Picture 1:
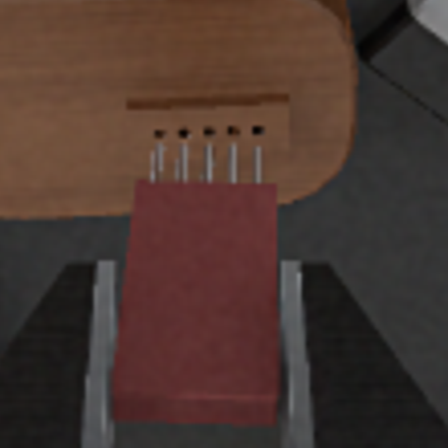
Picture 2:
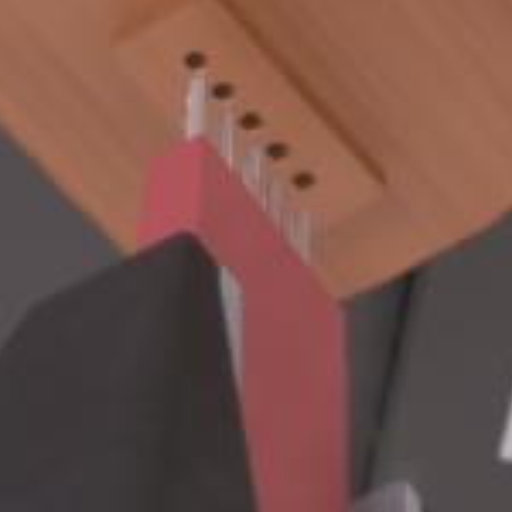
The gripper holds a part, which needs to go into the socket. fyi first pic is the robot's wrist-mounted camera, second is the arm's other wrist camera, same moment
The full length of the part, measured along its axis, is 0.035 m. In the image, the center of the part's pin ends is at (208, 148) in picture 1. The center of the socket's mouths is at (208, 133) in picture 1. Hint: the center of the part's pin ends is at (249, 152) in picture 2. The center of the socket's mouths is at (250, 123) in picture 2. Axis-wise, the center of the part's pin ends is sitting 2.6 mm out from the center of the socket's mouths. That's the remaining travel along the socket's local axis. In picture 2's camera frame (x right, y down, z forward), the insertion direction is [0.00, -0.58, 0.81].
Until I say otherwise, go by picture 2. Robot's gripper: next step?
Twist the part 3° counterclockwise, as seen from its back end. Then push it straight in.
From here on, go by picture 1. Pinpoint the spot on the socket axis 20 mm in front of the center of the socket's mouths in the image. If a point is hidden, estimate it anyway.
(210, 263)
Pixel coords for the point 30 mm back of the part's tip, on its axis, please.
(196, 364)
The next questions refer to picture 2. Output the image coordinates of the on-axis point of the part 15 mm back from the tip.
(243, 330)
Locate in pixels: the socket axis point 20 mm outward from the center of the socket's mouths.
(251, 371)
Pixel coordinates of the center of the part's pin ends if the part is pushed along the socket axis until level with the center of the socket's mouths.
(249, 123)
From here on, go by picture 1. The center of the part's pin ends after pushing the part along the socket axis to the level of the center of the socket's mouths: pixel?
(208, 133)
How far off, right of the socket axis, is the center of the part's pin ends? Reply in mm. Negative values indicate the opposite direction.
0
